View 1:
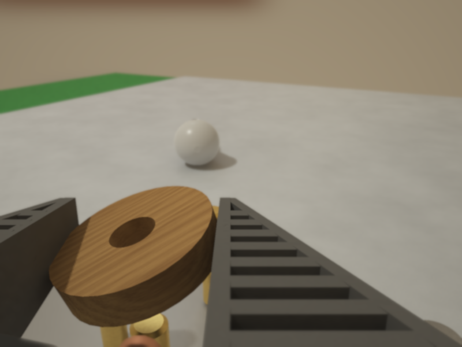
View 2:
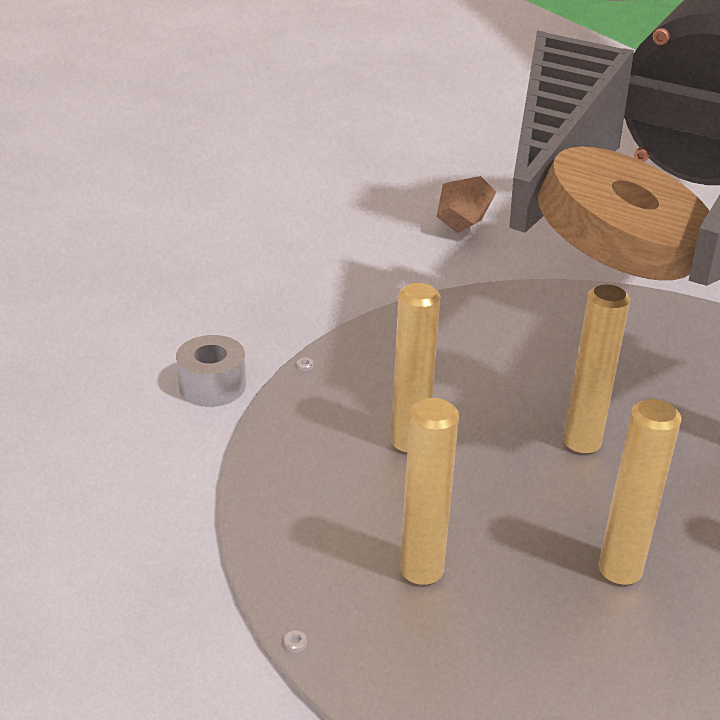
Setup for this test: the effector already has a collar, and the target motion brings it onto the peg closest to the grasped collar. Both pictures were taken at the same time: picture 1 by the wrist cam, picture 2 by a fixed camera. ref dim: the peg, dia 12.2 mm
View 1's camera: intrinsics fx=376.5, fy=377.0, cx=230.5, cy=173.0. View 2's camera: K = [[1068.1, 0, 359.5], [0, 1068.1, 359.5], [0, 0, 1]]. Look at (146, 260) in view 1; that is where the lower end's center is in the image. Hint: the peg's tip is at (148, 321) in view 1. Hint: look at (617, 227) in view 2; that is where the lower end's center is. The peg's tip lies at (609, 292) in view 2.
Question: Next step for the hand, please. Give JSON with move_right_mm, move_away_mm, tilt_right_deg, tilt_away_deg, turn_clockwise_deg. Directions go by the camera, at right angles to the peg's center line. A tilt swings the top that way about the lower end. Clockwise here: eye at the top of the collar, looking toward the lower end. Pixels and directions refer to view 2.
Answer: {"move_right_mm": 1.2, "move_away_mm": 1.6, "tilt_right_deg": -17, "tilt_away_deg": -1, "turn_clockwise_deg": 0}
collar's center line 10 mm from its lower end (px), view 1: (133, 234)
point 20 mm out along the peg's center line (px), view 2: (621, 231)
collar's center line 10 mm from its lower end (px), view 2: (633, 197)
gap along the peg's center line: 21.9 mm
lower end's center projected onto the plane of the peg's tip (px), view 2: (605, 294)
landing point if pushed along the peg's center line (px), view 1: (152, 317)
